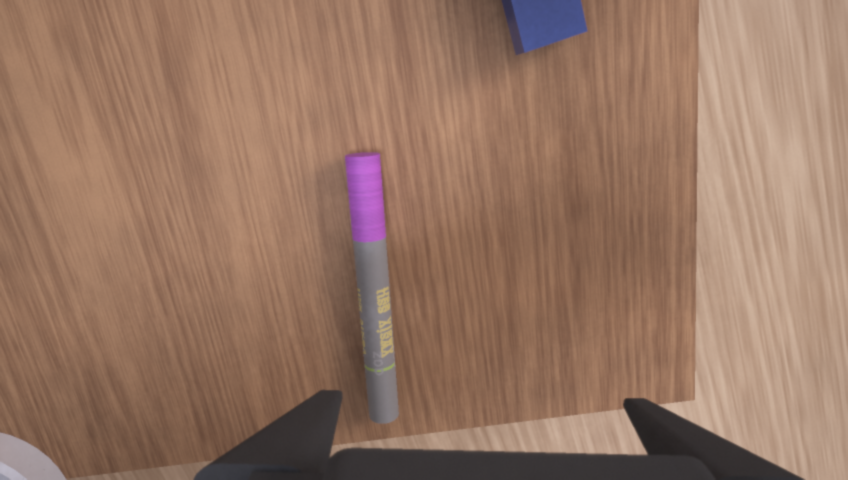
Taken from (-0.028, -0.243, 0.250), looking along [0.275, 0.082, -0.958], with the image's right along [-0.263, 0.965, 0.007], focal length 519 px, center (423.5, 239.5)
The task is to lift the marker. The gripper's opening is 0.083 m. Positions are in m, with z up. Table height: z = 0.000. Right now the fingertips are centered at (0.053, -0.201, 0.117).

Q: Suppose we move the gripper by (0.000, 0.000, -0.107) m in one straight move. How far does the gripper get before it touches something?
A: About 0.101 m
